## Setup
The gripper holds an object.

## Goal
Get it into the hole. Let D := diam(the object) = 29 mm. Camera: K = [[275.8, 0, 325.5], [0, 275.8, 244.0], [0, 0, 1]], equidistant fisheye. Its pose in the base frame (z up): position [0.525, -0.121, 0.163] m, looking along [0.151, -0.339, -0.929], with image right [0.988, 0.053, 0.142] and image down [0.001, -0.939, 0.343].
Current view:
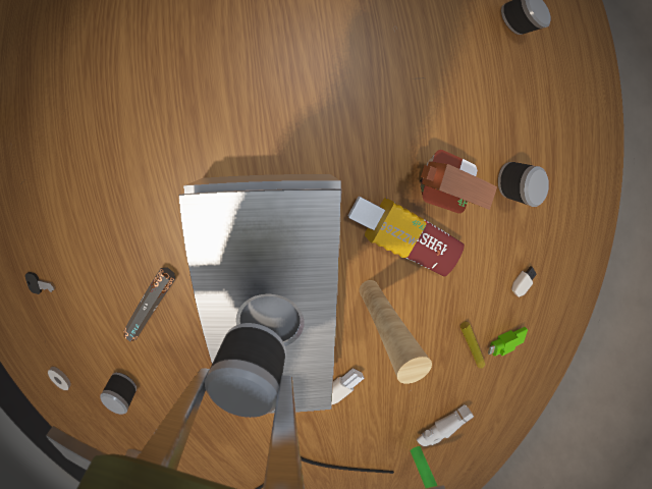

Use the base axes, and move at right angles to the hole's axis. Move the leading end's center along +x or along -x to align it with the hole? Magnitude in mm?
+x, 6.4 mm
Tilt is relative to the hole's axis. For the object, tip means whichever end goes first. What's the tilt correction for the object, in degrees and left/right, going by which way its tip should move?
7° left
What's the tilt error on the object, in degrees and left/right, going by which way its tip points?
7° right
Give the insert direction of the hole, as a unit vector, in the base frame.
[0.00, 0.00, -1.00]
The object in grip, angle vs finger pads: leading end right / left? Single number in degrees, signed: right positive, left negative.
0
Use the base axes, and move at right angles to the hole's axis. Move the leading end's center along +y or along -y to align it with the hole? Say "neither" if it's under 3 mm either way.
neither
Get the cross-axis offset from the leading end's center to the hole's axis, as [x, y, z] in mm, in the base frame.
[6.4, -0.2, 0.0]
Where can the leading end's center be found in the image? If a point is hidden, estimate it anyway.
x=255, y=345
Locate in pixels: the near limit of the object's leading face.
x=256, y=324
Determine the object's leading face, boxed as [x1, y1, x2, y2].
[229, 324, 281, 365]
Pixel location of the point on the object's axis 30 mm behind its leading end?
x=240, y=394
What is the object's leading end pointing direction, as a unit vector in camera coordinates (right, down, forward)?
[-0.02, -0.32, 0.95]
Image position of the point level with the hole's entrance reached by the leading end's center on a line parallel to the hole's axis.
x=257, y=323
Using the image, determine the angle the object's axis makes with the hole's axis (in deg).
7°
